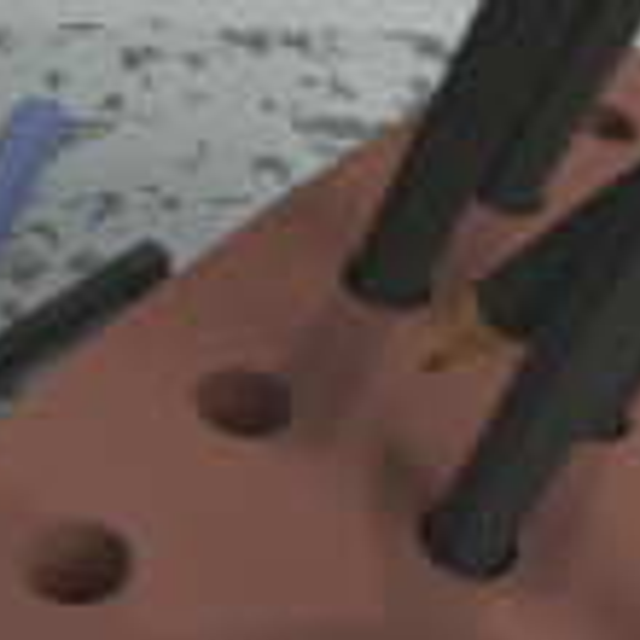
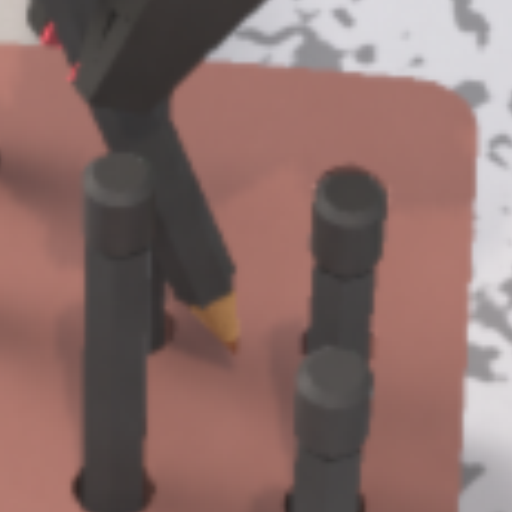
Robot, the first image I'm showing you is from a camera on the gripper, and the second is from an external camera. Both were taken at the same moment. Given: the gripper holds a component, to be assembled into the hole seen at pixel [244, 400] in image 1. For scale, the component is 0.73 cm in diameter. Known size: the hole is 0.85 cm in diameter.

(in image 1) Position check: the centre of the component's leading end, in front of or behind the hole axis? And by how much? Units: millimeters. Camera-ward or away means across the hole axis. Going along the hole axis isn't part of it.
behind, 4.0 mm
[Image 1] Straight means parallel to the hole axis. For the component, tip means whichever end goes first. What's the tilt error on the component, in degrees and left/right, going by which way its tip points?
18° left
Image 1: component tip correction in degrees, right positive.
18
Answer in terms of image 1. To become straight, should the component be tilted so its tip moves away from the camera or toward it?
It should be tilted so its tip moves toward the camera.
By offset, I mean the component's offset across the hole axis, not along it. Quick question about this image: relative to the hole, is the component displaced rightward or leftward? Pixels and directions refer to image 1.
It's displaced rightward.
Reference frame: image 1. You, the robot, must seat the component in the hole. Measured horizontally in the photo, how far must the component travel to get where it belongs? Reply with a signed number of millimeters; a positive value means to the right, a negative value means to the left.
-12.9 mm
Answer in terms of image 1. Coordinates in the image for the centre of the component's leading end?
[425, 370]
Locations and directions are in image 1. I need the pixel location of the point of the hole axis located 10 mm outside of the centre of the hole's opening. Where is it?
[276, 316]
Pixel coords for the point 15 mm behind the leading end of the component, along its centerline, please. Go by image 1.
[541, 282]
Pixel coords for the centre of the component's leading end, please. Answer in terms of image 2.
[235, 351]
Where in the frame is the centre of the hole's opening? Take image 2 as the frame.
[339, 343]
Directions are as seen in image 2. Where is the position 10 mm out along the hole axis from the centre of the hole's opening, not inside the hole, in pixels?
[344, 283]
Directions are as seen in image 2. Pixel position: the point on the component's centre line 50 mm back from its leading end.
[91, 25]
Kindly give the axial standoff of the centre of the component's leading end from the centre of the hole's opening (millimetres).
6.3 mm
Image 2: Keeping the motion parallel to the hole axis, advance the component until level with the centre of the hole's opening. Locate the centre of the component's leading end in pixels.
[233, 388]
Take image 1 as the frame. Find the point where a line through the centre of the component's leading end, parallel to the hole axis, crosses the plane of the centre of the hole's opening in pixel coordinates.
[400, 419]
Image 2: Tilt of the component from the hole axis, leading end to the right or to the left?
right
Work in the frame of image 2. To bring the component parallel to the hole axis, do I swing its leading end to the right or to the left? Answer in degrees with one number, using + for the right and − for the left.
-19
